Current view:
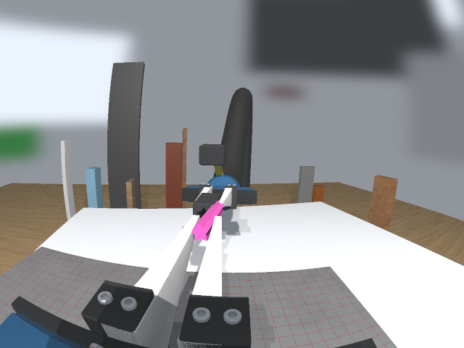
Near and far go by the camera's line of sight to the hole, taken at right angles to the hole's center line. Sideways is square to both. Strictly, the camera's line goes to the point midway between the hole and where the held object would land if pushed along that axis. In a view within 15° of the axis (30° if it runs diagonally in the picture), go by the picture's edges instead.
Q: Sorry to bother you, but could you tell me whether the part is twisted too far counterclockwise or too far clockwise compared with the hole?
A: Counterclockwise

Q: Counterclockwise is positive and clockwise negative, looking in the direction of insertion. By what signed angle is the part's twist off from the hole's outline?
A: +8°

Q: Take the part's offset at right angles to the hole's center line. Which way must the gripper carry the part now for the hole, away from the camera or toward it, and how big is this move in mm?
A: Away from the camera, 14 mm.

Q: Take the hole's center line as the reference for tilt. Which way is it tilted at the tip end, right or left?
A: right

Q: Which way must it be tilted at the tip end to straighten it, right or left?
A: left

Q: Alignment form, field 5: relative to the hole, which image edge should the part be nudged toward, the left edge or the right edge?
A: Left edge

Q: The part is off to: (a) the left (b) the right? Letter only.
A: b

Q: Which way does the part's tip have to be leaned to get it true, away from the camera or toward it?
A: Toward

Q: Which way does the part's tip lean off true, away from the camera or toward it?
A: Away

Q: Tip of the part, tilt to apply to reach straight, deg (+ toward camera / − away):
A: 4°
